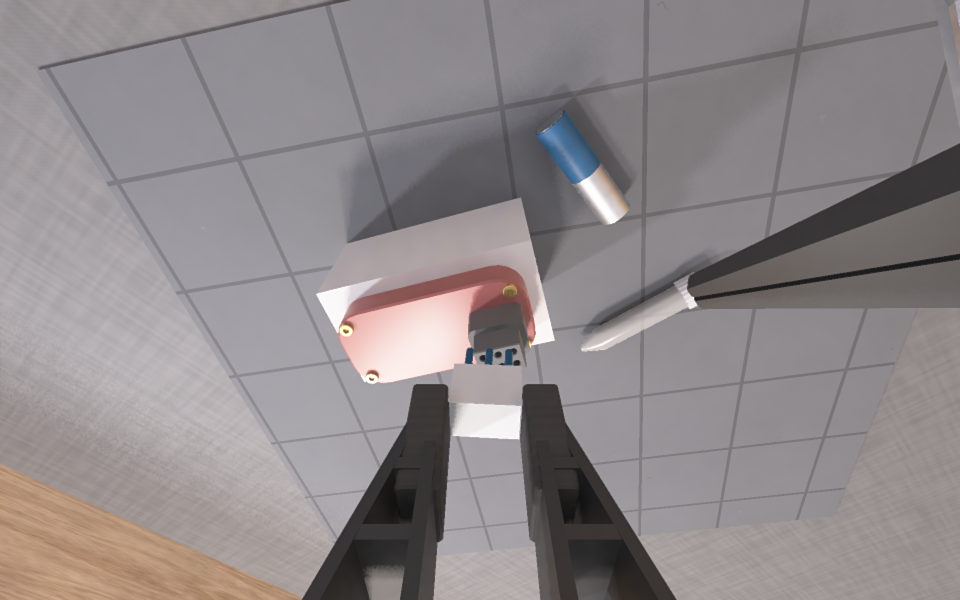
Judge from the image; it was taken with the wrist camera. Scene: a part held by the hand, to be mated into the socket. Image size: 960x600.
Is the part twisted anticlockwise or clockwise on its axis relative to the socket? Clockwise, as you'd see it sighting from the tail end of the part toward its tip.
Clockwise

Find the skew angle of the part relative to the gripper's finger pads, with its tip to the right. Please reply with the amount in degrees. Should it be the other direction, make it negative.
4

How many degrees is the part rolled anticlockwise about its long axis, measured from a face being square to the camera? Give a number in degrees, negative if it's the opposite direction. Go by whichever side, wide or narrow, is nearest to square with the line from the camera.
3

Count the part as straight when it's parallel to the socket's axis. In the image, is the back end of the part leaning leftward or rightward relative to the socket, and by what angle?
Leftward, 4°

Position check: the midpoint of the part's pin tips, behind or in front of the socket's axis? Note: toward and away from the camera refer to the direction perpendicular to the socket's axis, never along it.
In front

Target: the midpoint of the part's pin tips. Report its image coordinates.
[489, 358]

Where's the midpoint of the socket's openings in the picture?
[500, 360]

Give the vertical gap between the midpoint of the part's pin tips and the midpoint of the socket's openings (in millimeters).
22.0

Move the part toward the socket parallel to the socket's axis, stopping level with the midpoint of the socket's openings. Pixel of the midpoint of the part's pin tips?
[488, 312]
